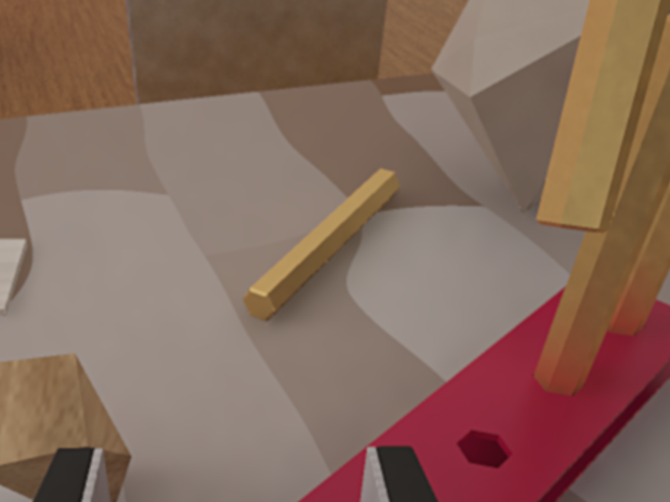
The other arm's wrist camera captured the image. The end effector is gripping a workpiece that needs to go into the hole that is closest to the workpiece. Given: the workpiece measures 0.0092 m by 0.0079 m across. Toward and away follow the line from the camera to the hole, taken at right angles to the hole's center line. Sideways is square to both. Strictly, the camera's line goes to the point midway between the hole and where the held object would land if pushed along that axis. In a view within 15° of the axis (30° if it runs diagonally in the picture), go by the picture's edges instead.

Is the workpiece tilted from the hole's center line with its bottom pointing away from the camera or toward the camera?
Toward

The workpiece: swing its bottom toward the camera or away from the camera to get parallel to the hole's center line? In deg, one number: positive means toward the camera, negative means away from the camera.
-26
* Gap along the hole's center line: 43 mm

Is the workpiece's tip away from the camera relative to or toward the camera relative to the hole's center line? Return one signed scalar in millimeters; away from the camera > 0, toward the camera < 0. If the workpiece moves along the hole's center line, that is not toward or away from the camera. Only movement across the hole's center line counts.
-1
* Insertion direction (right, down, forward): [0.00, 0.72, 0.69]
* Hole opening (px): (484, 448)
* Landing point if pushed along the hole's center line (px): (493, 454)
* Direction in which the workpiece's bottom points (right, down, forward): [-0.13, 0.94, 0.31]
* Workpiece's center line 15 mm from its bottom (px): (603, 105)
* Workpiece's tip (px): (571, 228)
